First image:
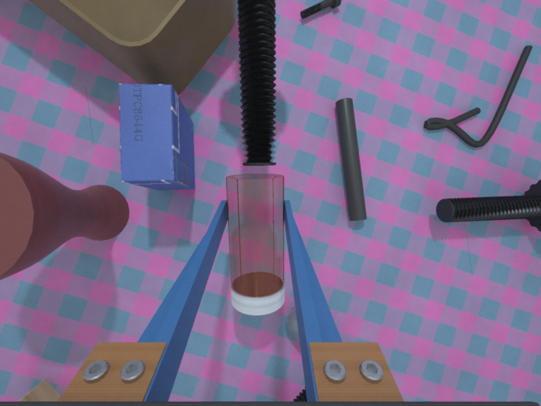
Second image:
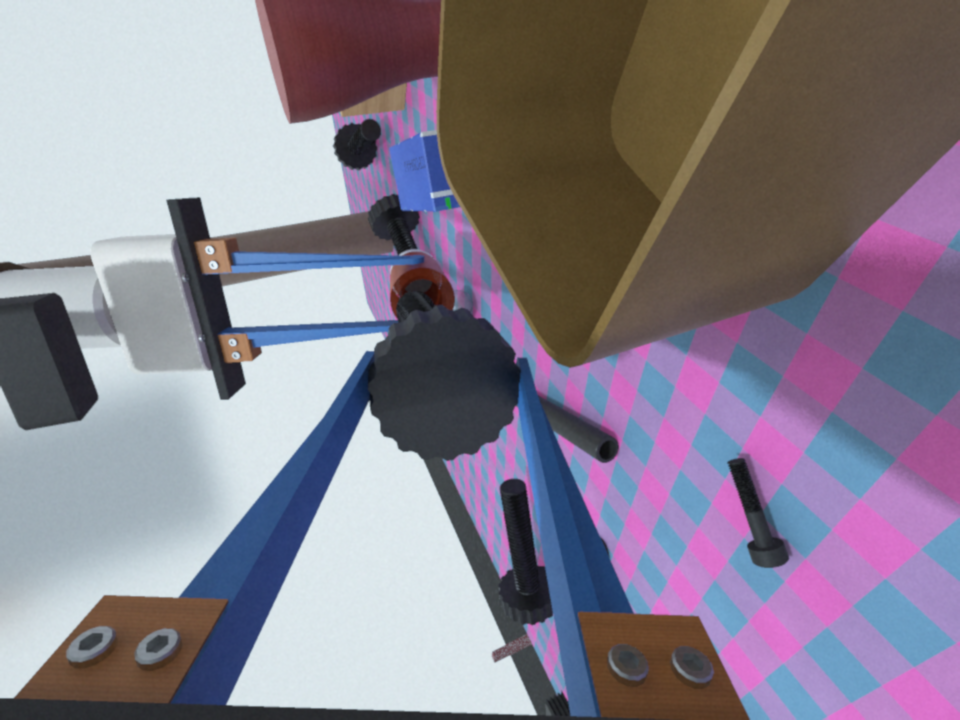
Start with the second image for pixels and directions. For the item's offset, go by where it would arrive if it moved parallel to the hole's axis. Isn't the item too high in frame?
No

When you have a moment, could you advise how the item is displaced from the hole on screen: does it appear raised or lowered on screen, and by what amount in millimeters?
Lowered, 3.1 mm

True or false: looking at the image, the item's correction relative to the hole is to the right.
True

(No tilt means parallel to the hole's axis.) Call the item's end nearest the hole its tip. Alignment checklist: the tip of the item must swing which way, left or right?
right

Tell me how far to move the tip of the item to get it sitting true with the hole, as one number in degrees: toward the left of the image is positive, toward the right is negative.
-3°
